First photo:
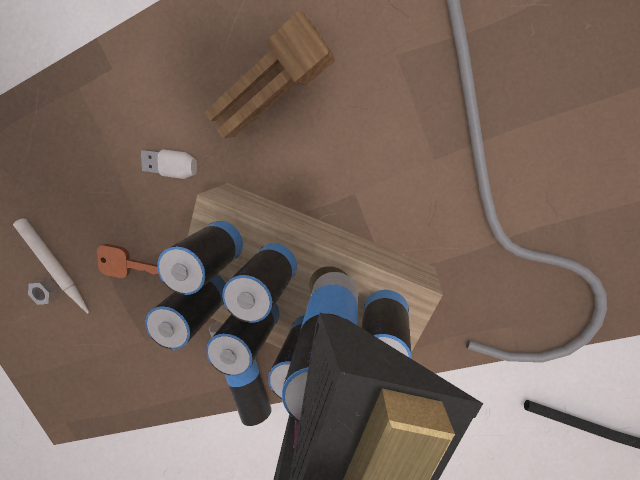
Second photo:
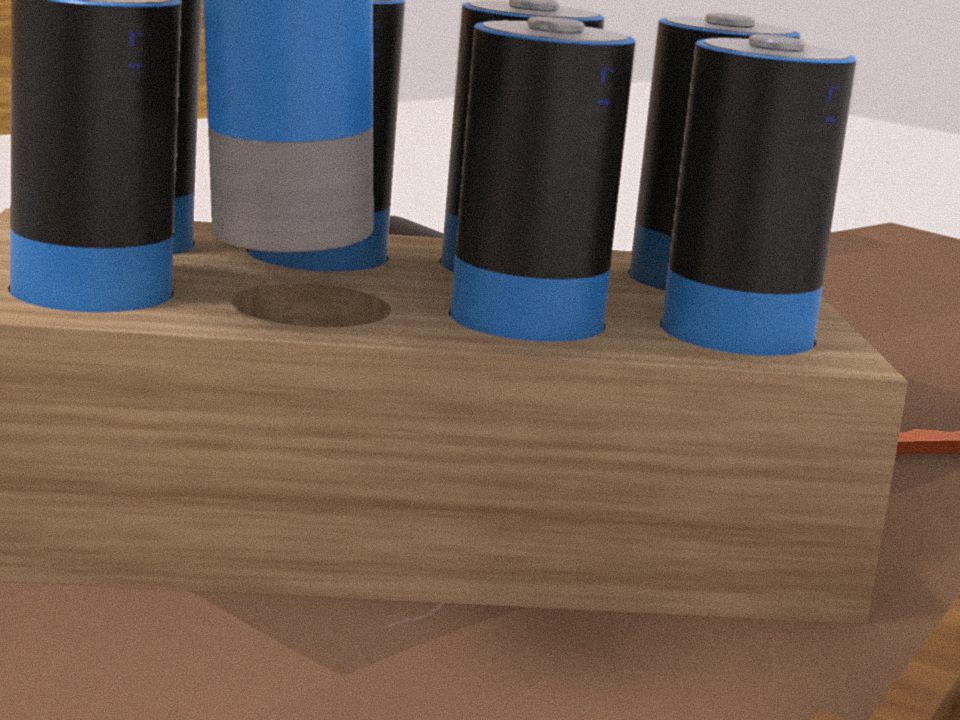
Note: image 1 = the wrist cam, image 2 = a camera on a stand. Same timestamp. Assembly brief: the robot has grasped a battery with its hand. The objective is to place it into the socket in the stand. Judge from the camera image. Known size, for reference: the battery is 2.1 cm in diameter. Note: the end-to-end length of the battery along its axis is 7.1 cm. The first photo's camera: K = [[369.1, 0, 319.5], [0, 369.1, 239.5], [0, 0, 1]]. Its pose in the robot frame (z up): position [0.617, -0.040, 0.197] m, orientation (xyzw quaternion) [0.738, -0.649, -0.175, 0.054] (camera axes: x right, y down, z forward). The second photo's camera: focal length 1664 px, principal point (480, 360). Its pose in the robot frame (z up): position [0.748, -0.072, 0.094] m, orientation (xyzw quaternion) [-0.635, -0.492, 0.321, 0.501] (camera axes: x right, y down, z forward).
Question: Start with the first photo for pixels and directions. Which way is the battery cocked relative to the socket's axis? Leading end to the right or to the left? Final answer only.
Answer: left
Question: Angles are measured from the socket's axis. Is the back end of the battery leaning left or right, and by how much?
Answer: Right, 4°
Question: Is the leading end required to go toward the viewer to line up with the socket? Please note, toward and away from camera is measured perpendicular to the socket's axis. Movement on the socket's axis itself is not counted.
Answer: no
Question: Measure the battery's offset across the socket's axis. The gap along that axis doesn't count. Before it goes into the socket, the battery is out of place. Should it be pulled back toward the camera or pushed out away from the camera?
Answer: Pushed out
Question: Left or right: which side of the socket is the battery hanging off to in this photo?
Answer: right
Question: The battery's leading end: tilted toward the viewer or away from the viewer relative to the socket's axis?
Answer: away
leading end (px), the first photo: (335, 292)
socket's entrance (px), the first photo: (330, 286)
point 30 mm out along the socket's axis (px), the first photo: (318, 317)
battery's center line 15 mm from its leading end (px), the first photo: (332, 307)
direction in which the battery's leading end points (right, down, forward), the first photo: [0.11, -0.29, 0.95]
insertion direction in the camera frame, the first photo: [0.19, -0.31, 0.93]
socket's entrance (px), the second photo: (311, 304)
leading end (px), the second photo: (292, 231)
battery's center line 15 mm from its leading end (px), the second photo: (290, 118)
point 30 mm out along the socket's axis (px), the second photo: (325, 81)
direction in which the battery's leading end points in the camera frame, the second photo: [-0.02, 0.94, 0.34]
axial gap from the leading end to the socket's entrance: 10.6 mm
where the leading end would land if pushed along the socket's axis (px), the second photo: (288, 309)
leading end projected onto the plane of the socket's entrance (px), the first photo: (338, 283)
